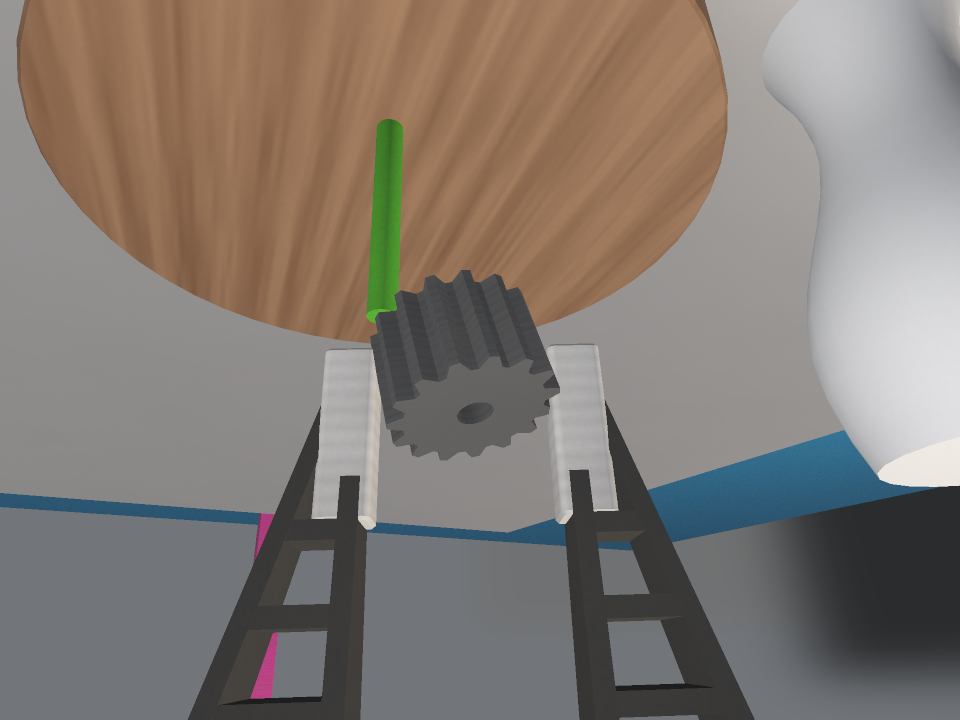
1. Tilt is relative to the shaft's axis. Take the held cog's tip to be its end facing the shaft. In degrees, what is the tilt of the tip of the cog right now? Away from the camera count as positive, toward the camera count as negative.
+13°

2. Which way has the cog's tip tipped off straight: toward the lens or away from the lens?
Away from the lens, by 13°.

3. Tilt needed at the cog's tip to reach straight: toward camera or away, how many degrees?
Toward, 13°

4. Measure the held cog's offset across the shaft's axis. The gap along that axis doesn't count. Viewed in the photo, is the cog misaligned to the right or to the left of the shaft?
Right

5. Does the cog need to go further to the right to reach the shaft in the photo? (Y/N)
N

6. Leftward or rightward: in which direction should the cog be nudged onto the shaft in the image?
Leftward

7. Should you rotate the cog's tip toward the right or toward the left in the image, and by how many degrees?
Toward the right, 11°

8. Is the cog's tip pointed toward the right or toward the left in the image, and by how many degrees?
Toward the left, 11°

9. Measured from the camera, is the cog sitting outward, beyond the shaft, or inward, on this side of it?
Inward
